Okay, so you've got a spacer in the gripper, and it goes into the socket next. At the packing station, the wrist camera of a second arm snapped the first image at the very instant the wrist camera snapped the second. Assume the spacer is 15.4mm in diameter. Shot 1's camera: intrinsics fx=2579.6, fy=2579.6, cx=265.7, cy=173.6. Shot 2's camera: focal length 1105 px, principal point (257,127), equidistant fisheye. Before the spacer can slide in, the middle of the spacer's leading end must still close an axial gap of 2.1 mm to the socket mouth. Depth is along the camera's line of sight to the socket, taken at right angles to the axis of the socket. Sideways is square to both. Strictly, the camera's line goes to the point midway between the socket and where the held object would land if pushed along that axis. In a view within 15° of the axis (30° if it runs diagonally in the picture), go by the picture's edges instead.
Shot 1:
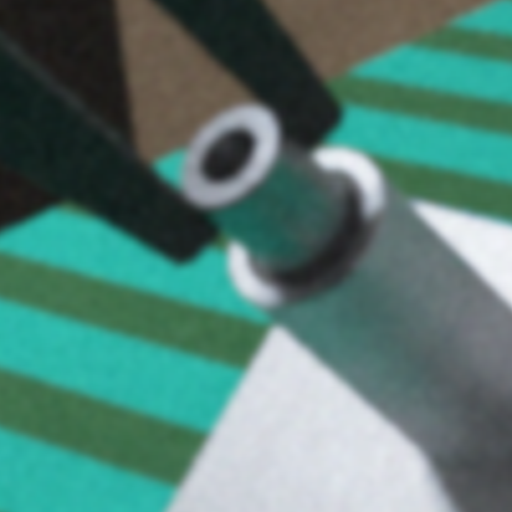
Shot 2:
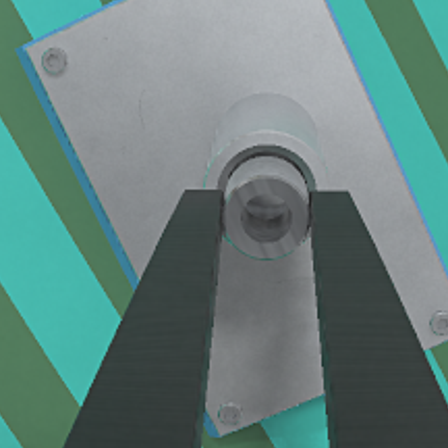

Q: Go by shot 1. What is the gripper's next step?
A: It's lined up and straight, so guide it straight in.
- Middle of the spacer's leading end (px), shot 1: (296,219)
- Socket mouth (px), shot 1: (305,227)
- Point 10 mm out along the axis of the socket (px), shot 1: (263,187)
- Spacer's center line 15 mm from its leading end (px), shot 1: (232,158)
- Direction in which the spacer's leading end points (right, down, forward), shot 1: [0.55, 0.52, 0.66]
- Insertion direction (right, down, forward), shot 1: [0.55, 0.52, 0.66]
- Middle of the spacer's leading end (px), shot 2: (266,196)
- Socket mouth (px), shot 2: (266,193)
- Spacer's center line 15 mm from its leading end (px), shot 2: (266,217)
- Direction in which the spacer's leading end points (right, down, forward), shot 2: [0.01, -0.18, 0.98]
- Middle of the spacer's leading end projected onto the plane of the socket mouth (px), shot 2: (266,193)
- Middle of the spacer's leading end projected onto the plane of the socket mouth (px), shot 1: (304,227)
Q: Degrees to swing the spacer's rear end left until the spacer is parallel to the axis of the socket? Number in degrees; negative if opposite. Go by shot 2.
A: 0
